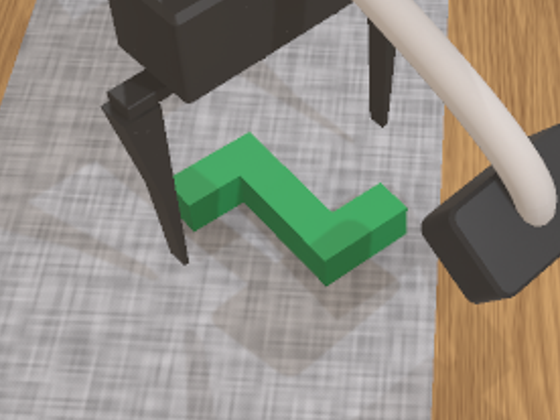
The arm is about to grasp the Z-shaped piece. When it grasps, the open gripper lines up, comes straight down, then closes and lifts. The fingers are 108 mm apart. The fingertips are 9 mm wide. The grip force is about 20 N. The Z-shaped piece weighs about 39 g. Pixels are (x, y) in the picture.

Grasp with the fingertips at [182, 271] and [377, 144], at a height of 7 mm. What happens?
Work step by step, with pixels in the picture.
Way in: clear.
The fingers overlap it by 11 mm from their tips.
Width at the pads: 17 mm
Once gripped, the pads press on it head-on.
Weight: about 39 g
Center of mass: [286, 207], 2 mm horizontally from the middle of where it's gripped
The pads can hold that.
Answer: It's held firmly, and lifts cleanly.
